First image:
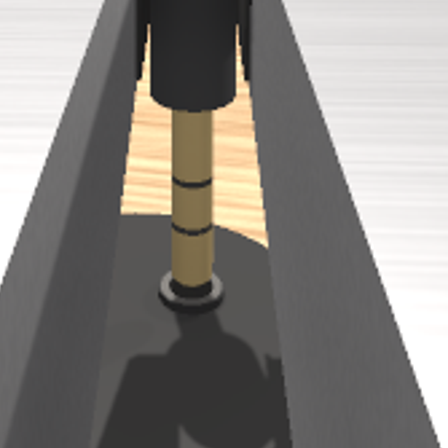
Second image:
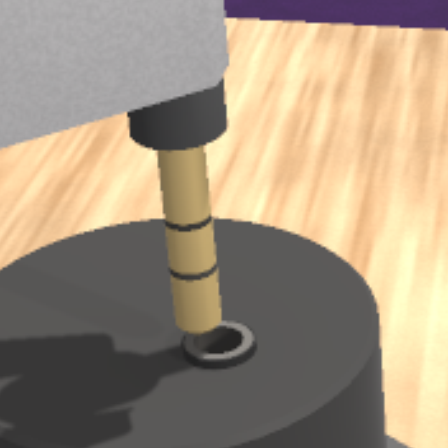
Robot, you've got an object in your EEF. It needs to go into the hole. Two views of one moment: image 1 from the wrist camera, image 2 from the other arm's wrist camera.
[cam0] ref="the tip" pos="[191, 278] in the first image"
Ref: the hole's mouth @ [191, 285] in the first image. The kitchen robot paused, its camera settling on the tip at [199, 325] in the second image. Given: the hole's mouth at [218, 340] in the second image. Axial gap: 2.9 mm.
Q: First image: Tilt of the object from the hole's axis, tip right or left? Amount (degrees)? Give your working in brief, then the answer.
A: Tip at [191, 278]
30 mm back along its center line: [192, 93]
If it were straight, that would be at [192, 93]
The difference has a component of 0.0 px right
At about 6.68 px/mm, that's 0.0 / 6.68 = 0.0 mm
Its back end leans asin(0.0 / 30) = 0° that way
Final answer: 0°
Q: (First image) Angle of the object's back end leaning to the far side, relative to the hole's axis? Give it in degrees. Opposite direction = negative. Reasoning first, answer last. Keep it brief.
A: If it were straight, the object would be seen about 56° from end-on
It's seen about 56° from end-on
Its back end leans 56 - 56 = 0°
Final answer: 0
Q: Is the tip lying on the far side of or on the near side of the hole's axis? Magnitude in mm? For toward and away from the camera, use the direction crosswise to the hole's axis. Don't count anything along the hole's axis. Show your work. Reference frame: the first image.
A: The first image: tip at [191, 278], hole at [191, 285]
The second image: tip at [199, 325], hole at [218, 340]
Let g be the gap along the axis, d the offset away from the first image's camera, and s the offset to the right in the first image
s ≈ 0.1 mm
In the first image it looks 1.0 mm out along the axis: 0.83 g + 0.56 d = 1.0
In the second image it looks -2.4 mm across the axis (right is positive): 0.99 d + 0.12 s = -2.4
Solving: g = 2.8 mm, d = -2.4 mm
Final answer: Near side, 2.4 mm
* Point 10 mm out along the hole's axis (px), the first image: [191, 226]
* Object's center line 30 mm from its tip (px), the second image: [178, 128]
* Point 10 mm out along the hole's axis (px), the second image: [212, 277]
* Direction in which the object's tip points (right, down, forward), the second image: [0.09, 0.91, 0.40]
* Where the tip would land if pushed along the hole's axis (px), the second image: [201, 343]
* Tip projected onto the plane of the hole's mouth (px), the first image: [191, 295]
